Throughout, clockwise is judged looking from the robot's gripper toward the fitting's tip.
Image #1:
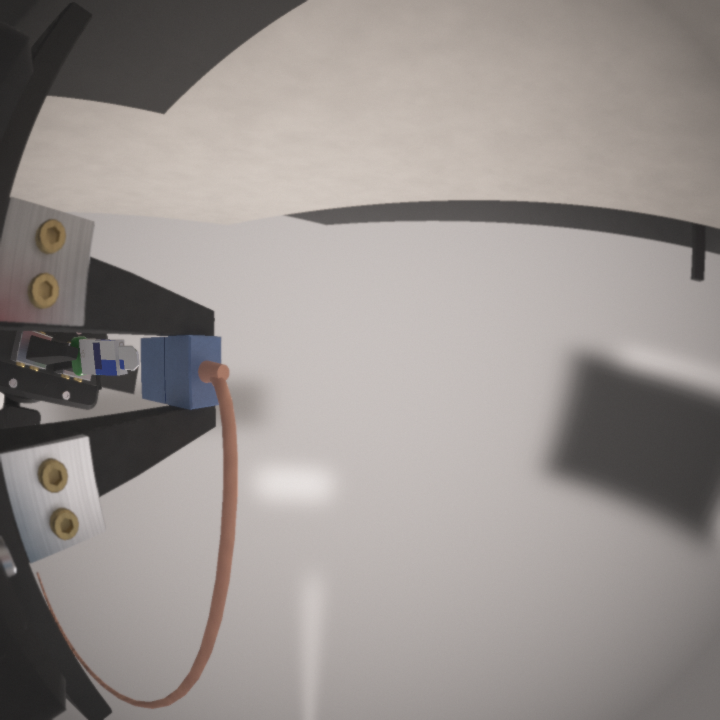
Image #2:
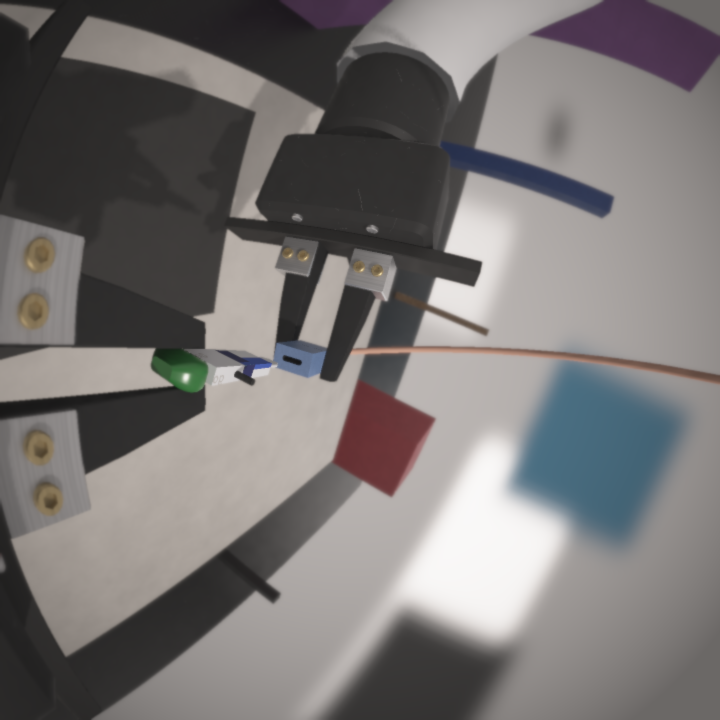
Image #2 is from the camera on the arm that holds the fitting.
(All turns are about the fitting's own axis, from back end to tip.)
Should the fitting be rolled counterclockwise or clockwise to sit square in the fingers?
counterclockwise
